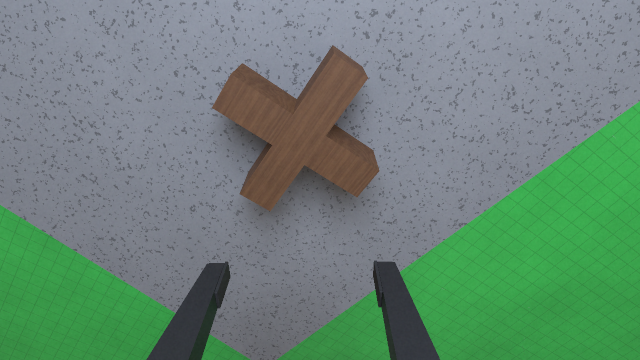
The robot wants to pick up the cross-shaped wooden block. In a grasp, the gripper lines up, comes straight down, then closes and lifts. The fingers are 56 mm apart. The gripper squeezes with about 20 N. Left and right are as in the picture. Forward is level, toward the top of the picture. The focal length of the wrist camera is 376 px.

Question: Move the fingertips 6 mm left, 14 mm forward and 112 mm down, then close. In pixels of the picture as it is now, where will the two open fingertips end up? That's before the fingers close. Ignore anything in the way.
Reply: (257, 134) and (345, 133)

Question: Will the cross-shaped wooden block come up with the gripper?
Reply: Yes
